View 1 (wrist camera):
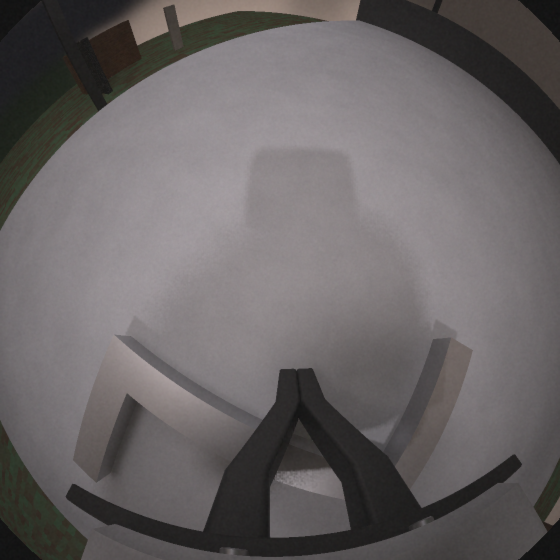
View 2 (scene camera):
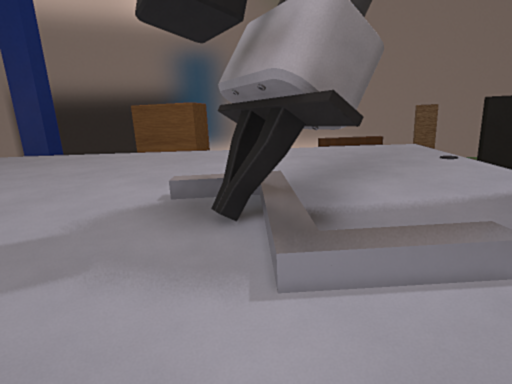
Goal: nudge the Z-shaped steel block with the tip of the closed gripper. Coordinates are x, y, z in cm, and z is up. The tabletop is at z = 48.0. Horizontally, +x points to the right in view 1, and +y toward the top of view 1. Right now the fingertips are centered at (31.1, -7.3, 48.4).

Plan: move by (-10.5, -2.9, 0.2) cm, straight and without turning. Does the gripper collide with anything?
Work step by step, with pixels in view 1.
Path of the gripper's tip: (295, 380) to (101, 410)
Height above the table: 0.4 cm to 0.6 cm
After 1.2 cm, a finger hits the Z-shaped steel block at (248, 426).
Answer: Yes.
